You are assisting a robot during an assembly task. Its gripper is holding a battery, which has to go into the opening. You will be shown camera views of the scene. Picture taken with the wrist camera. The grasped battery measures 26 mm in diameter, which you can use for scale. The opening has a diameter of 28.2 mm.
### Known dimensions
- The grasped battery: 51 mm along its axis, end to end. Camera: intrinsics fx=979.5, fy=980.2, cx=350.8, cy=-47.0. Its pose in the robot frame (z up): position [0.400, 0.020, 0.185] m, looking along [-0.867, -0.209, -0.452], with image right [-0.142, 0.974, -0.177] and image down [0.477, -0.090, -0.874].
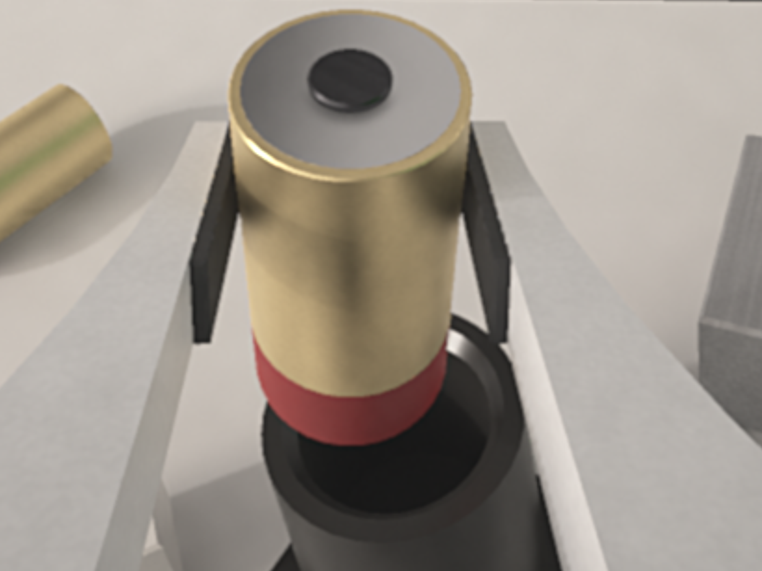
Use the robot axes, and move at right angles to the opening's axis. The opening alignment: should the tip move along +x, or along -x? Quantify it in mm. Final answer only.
-x, 2 mm
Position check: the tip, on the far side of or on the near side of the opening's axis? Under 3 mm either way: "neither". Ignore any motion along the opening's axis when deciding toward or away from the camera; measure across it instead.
neither
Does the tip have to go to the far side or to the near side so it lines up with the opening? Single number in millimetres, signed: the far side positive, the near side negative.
0
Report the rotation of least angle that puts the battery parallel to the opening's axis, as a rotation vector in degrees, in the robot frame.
[11, -7, 0]
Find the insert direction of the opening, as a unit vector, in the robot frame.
[0.00, 0.00, -1.00]
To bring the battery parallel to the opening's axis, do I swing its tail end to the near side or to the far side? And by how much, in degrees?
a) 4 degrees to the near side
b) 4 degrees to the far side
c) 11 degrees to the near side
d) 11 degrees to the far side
d
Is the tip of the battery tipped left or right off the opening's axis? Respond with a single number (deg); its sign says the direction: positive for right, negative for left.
-8
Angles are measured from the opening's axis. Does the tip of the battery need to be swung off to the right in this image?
Yes.
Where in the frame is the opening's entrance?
(391, 409)
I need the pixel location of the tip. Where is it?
(350, 351)
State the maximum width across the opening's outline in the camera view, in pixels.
197 px
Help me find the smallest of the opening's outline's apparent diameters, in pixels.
170 px
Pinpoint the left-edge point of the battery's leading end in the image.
(256, 370)
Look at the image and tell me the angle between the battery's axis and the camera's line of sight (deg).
32 degrees
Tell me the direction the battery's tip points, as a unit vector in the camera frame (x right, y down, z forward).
[0.00, 0.81, 0.59]
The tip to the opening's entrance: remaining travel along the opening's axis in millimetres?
14 mm
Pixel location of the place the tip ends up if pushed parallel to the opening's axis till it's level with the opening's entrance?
(368, 419)
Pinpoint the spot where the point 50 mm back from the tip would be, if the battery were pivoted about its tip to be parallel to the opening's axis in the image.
(272, 46)
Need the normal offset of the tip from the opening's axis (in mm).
4 mm
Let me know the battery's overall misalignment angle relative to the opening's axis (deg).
13 degrees
